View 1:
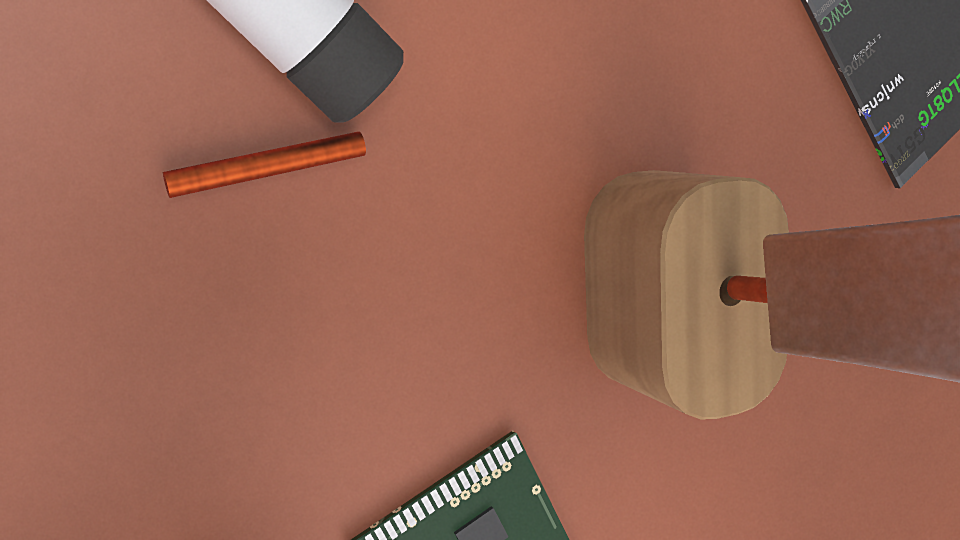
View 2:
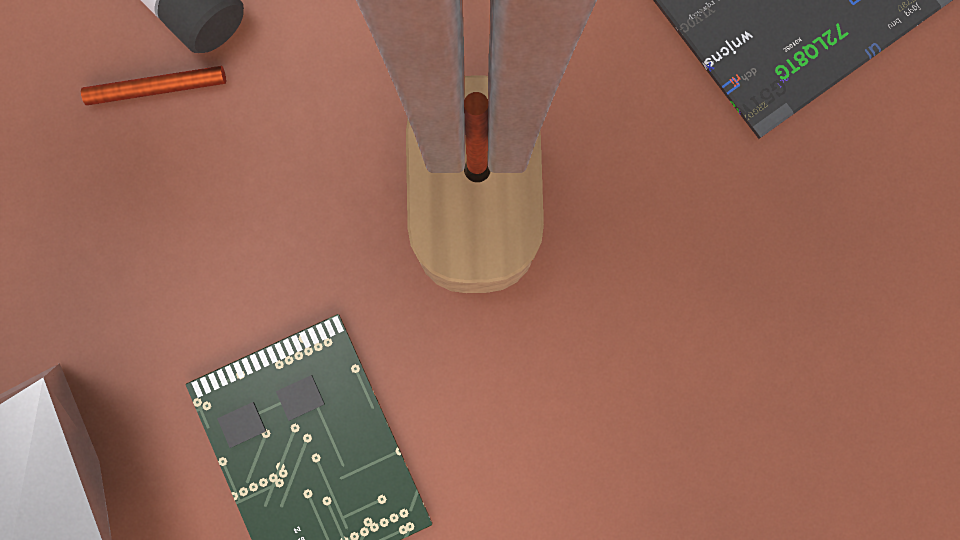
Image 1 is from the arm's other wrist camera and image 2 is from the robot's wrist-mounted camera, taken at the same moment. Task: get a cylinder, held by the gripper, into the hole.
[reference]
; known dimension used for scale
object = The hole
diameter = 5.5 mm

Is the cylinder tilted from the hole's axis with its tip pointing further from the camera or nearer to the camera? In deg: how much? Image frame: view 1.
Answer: 2° further
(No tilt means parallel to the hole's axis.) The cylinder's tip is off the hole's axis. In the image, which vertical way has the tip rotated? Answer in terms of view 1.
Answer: Down
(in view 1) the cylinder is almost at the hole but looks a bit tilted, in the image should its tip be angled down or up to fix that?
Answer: its tip should be angled up.
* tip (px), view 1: (736, 287)
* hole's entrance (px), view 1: (732, 290)
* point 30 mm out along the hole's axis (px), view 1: (866, 324)
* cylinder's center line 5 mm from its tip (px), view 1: (756, 289)
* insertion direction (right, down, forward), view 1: [-0.40, -0.14, 0.91]
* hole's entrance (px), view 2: (477, 169)
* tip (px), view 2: (477, 163)
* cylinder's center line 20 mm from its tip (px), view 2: (476, 128)
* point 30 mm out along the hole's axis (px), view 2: (477, 131)
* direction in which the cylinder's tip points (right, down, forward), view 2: [0.01, 0.20, 0.98]
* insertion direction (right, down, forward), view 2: [0.00, 0.10, 0.99]
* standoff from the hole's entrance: 1.3 mm
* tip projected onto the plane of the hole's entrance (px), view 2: (477, 165)
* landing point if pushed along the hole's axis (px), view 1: (732, 286)
